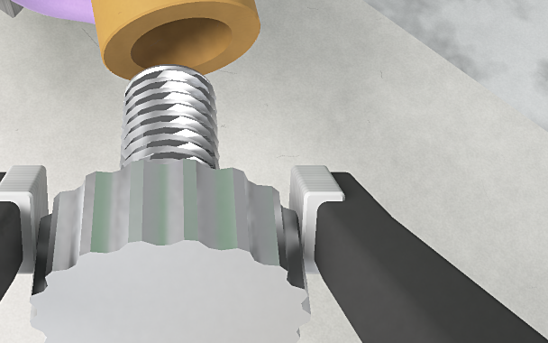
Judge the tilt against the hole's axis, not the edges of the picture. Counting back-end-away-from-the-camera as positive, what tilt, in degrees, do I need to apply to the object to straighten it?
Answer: 21.9 degrees

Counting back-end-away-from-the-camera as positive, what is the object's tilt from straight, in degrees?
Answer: -21.9 degrees

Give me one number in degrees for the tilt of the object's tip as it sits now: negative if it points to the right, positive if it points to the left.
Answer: -7.9°

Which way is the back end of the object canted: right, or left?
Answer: It's canted left.

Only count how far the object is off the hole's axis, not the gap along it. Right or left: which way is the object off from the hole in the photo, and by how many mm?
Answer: Left, 4.7 mm

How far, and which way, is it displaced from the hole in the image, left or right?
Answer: 4.7 mm left

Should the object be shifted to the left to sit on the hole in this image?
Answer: No

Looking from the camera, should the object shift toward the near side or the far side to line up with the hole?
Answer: Near side

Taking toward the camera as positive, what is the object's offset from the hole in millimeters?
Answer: -6.3 mm

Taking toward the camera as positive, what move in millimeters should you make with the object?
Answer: 6.3 mm
